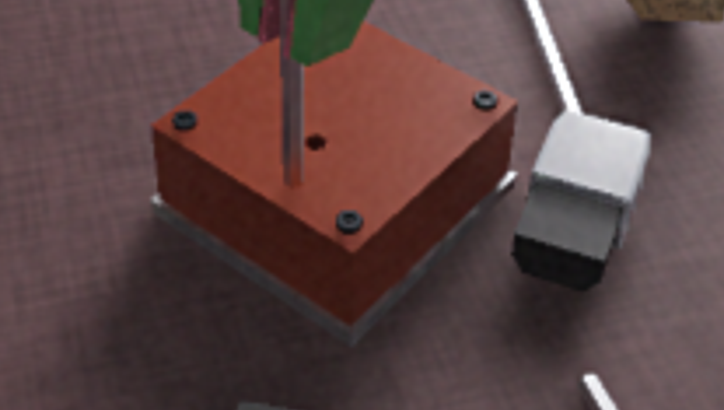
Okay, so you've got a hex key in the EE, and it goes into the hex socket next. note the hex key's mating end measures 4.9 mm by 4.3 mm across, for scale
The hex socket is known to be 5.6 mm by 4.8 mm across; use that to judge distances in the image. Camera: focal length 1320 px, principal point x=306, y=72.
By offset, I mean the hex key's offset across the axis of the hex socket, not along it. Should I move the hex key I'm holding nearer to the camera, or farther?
I should move it farther.
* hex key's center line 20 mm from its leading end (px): x=292, y=115
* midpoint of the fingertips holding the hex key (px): x=294, y=41
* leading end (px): x=293, y=181
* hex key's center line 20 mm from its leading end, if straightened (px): x=293, y=112
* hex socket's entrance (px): x=315, y=142
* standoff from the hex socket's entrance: 2.1 mm
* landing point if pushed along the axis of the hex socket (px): x=293, y=188
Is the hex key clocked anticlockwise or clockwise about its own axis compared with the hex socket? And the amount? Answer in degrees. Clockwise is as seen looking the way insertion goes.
Can't tell exactly from this view: probably between 11.0° clockwise and 42.0° anticlockwise. A closer look or another angle would help.
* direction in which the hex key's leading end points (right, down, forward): [0.00, 0.73, 0.68]
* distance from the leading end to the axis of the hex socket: 15.1 mm
